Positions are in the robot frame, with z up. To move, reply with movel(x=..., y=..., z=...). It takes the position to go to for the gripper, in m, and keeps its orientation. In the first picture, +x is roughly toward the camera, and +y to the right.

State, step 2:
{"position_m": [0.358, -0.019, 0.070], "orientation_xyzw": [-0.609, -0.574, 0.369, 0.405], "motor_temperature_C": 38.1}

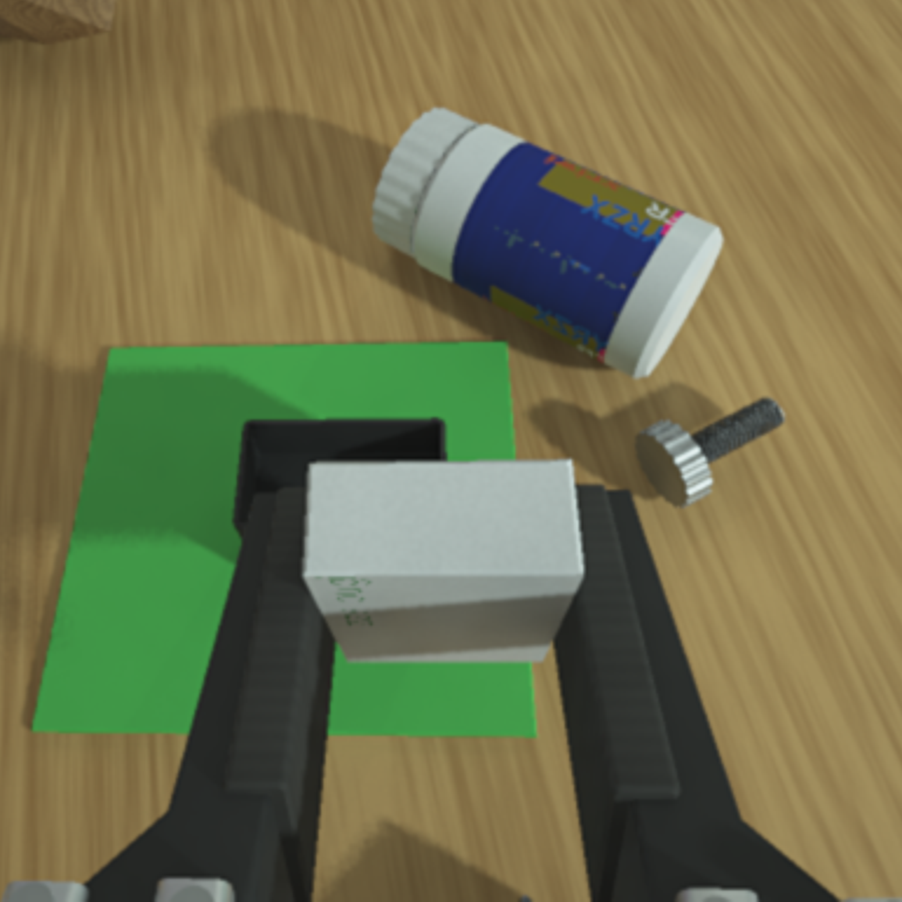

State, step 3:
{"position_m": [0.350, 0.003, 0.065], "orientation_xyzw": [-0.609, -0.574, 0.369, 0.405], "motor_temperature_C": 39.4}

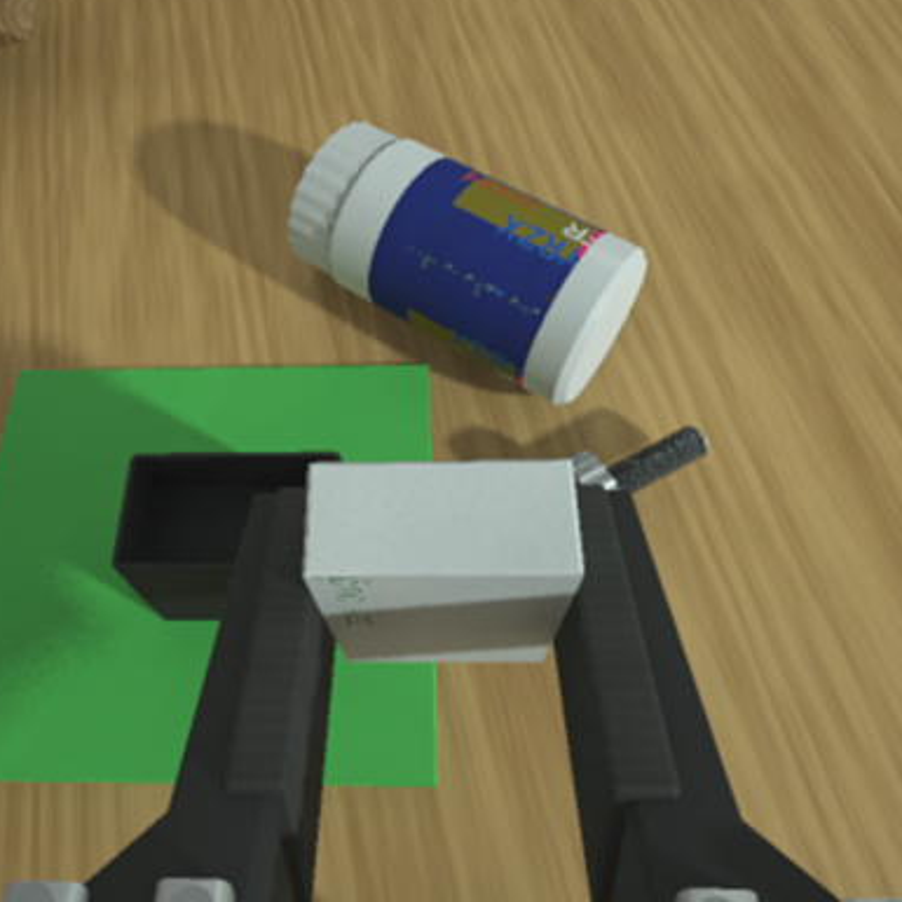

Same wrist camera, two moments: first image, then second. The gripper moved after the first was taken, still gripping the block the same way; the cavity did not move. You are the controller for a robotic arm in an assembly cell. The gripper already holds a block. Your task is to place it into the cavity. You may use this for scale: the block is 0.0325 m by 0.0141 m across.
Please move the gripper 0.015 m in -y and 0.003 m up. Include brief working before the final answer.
Now at [0.350, 0.003, 0.065]
Move by [0.000, -0.015, 0.003]
x: 0.350 + 0.000 = 0.350
y: 0.003 - 0.015 = -0.012
z: 0.065 + 0.003 = 0.068
=> movel(x=0.350, y=-0.012, z=0.068)
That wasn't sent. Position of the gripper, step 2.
[0.358, -0.019, 0.070]
